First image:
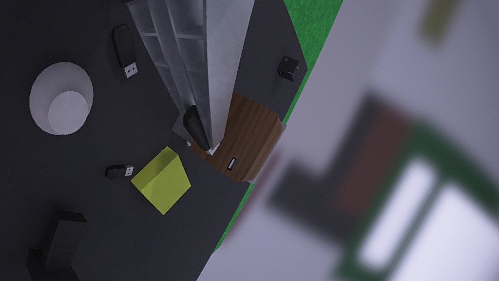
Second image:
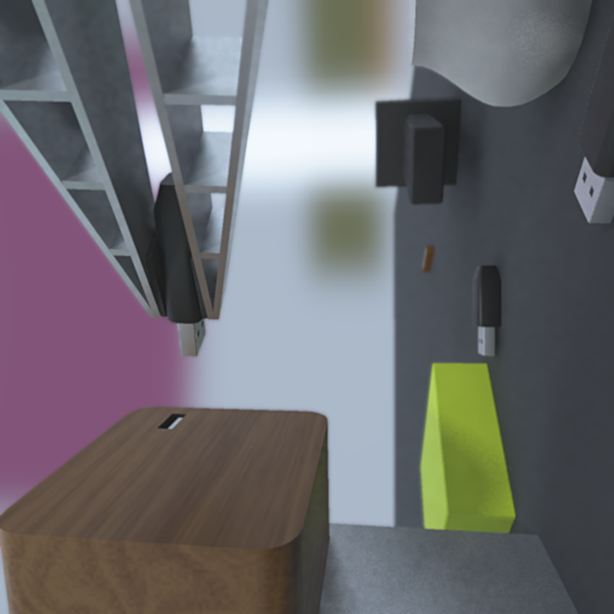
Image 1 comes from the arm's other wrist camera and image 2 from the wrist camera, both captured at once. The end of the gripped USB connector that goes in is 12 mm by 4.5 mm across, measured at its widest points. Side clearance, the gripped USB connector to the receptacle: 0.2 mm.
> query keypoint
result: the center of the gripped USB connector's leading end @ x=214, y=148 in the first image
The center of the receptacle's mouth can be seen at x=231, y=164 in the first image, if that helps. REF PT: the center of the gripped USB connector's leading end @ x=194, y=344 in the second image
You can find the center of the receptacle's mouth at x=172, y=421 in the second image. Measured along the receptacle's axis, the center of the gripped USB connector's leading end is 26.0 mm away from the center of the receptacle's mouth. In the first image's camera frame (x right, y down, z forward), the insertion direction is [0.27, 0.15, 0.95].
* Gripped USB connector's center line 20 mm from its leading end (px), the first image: x=205, y=135
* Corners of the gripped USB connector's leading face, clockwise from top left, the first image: x=216, y=141, x=220, y=143, x=212, y=155, x=207, y=153
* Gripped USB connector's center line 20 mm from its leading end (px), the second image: x=187, y=283
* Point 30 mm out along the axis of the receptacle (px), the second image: x=166, y=326
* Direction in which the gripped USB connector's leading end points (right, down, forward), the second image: [-0.02, 0.86, 0.51]
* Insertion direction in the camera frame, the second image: [0.02, 0.99, 0.16]
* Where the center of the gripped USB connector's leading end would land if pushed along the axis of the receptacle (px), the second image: x=199, y=430
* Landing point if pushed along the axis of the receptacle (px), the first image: x=226, y=151
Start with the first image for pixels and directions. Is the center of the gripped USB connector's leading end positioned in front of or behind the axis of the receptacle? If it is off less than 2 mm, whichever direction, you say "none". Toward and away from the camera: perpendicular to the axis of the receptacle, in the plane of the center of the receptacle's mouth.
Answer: Behind
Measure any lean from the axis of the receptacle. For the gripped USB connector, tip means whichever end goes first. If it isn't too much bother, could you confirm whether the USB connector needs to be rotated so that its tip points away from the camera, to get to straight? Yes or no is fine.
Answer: No
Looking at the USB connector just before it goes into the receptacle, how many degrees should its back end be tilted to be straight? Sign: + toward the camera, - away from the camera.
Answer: -2°
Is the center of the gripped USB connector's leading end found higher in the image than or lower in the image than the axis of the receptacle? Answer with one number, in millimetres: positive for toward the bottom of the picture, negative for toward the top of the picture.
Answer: -10.1
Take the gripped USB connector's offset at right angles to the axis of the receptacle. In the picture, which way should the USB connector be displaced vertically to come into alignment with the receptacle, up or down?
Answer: Down
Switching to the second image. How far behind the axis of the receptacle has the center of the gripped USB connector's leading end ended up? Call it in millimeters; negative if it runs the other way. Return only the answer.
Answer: -10.3
